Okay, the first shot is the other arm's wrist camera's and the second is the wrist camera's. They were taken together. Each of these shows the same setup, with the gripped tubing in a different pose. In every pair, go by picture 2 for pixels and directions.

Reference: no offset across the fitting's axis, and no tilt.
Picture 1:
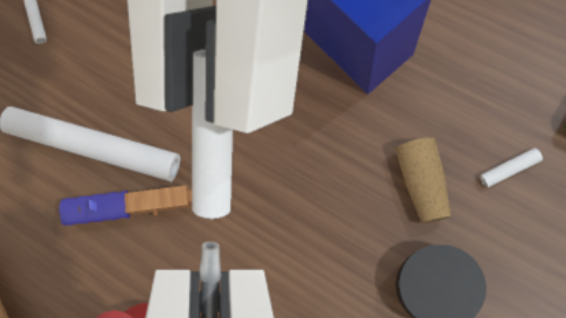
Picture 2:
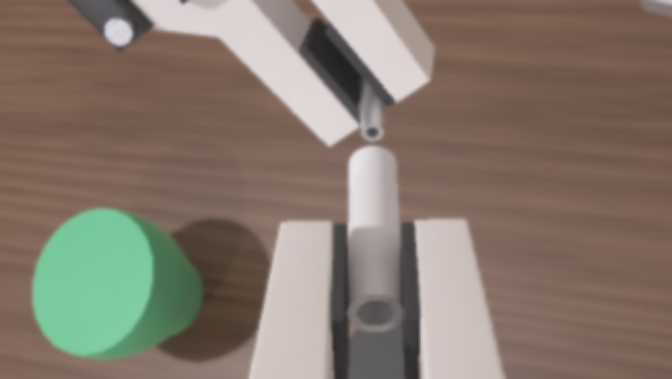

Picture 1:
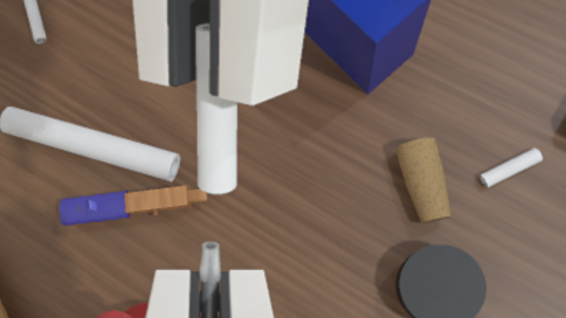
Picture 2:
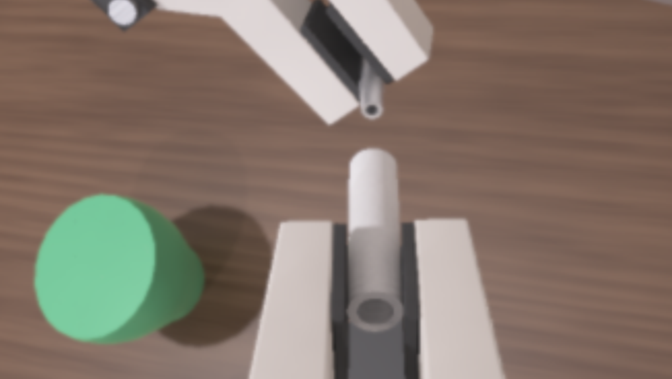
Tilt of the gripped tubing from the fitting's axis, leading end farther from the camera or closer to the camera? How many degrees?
Farther, 2°
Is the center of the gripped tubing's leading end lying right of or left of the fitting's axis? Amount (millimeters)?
Right, 0.1 mm
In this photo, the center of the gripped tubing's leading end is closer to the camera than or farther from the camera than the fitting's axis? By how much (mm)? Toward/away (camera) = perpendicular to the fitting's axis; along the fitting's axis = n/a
Farther, 1.8 mm
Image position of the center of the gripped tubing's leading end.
(373, 166)
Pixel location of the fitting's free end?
(372, 110)
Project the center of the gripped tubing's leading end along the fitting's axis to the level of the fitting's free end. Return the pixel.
(372, 118)
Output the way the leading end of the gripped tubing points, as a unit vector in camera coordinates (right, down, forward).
[0.01, -0.54, 0.84]
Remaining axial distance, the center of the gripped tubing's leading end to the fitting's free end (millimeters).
11.9 mm

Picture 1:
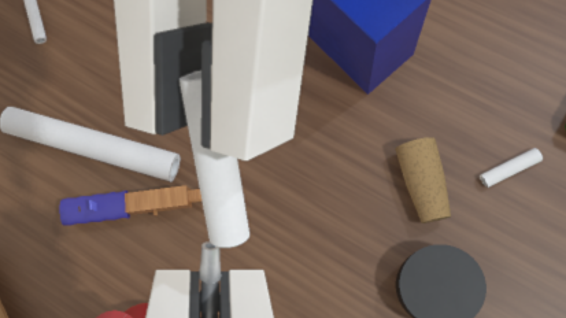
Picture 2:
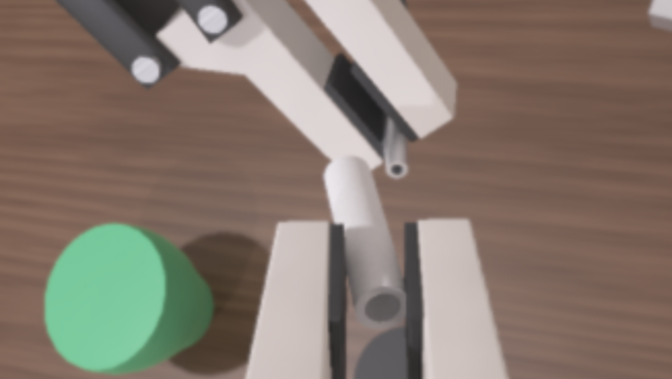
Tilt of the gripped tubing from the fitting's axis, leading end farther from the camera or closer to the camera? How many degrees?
Farther, 5°
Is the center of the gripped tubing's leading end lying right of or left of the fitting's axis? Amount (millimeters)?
Left, 7.8 mm
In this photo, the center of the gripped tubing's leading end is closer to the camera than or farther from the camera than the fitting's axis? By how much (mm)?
Closer, 4.6 mm
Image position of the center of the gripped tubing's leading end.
(347, 173)
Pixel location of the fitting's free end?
(396, 169)
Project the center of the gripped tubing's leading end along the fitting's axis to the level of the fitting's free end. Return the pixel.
(347, 148)
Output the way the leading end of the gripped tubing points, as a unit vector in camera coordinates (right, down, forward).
[-0.16, -0.48, 0.86]
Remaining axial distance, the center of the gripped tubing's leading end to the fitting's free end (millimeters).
6.2 mm

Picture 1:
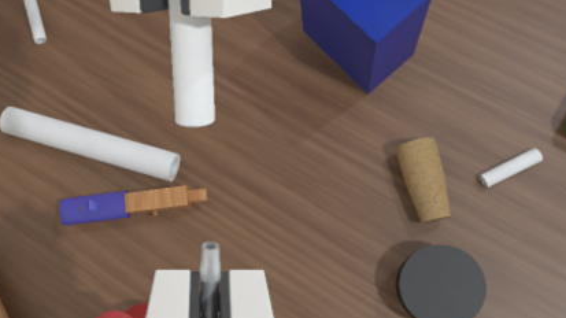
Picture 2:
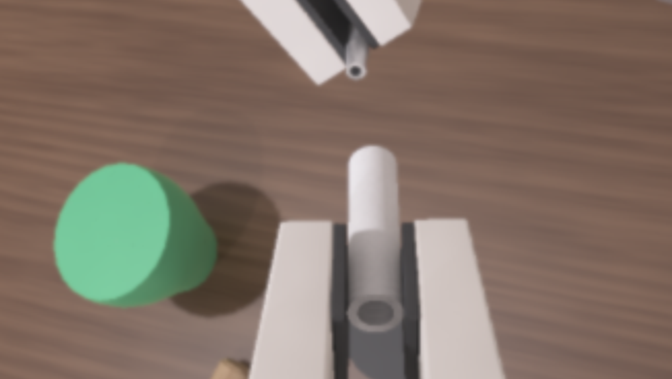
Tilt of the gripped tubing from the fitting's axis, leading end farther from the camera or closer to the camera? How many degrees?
0°
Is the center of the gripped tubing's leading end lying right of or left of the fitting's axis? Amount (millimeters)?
Right, 4.3 mm
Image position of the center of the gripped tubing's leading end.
(372, 163)
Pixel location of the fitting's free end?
(355, 71)
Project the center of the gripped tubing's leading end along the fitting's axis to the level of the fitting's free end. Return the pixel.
(380, 73)
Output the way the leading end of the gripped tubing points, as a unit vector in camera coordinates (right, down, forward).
[0.00, -0.56, 0.83]
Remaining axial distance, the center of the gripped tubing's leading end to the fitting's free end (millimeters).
24.1 mm

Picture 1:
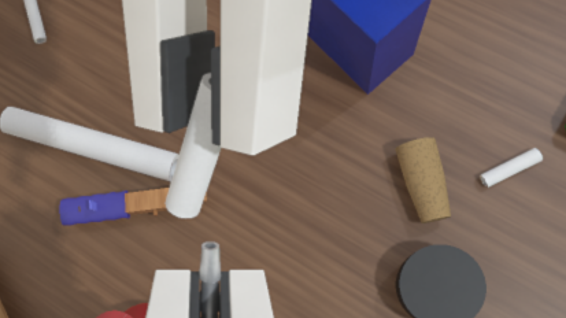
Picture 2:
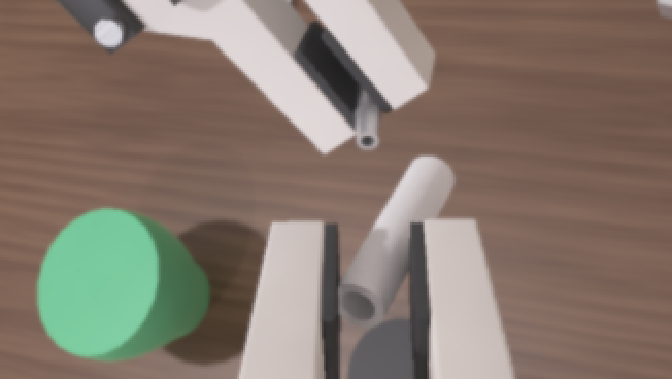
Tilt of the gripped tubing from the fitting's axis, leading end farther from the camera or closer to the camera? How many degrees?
Farther, 4°
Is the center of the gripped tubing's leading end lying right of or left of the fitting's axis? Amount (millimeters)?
Right, 9.9 mm
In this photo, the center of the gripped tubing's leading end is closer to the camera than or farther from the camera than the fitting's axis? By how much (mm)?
Farther, 3.4 mm
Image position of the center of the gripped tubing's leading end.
(432, 174)
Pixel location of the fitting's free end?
(367, 141)
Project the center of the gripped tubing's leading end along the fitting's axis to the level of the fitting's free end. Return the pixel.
(431, 157)
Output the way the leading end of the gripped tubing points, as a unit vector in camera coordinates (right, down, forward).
[0.38, -0.48, 0.79]
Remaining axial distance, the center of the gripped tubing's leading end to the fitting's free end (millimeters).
4.0 mm
